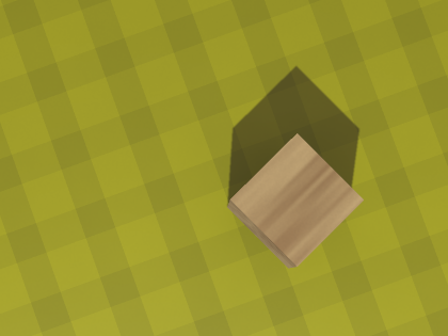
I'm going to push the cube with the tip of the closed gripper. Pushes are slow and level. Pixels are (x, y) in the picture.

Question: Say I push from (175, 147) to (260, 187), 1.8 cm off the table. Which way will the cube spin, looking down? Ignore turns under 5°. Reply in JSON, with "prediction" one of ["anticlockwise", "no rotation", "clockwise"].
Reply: {"prediction": "no rotation"}

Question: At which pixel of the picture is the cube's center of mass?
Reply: (292, 203)
